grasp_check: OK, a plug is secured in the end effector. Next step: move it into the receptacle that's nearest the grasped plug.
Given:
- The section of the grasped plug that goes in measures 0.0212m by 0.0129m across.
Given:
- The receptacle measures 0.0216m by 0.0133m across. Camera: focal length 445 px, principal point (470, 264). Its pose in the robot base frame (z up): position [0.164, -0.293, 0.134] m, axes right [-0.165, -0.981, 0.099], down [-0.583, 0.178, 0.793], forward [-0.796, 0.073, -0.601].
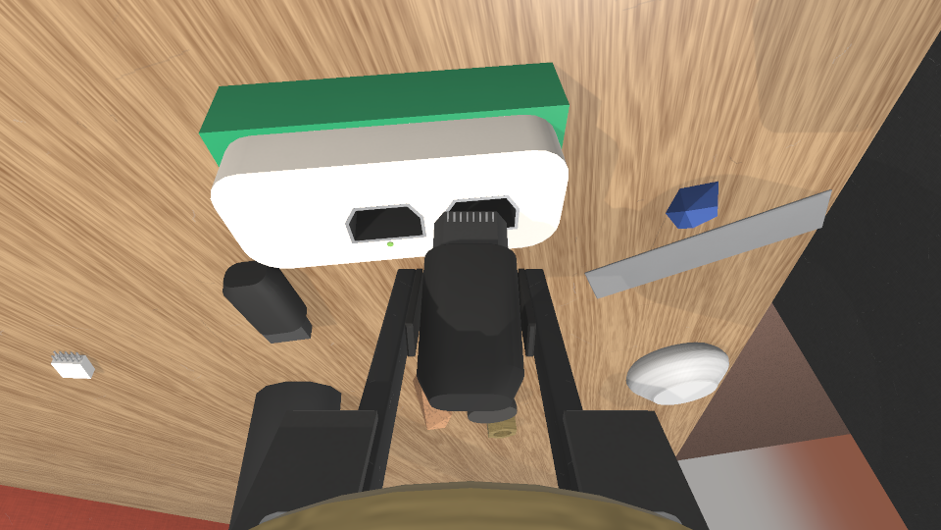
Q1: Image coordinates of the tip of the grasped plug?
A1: (470, 224)

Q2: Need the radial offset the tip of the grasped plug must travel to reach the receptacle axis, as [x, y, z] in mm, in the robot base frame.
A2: [-2.9, -3.4, 0.0]

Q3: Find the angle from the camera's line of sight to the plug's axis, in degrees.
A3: 51°

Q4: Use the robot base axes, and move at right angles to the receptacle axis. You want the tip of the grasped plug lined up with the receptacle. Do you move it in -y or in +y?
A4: -y

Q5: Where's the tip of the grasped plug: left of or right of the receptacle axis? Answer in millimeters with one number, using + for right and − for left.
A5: -4

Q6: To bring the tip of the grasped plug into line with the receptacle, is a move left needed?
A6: no

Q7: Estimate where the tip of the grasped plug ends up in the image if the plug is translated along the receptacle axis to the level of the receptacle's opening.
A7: (468, 211)

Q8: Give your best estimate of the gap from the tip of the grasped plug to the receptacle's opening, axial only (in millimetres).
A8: 6 mm

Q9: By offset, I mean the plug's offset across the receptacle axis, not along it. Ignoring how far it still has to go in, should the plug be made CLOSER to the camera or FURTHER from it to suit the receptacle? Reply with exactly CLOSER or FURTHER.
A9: FURTHER

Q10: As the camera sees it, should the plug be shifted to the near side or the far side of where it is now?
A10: the far side

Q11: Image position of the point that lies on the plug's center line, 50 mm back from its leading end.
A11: (470, 392)

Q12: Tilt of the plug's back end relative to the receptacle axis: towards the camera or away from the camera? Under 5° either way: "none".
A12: none

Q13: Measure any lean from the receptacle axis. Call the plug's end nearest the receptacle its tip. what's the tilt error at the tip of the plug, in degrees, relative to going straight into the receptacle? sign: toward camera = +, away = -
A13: +3°

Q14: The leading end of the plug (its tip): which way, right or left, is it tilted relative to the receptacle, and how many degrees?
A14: Right, 6°

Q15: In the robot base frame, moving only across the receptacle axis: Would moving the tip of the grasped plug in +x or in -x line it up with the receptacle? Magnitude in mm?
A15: -x, 3 mm
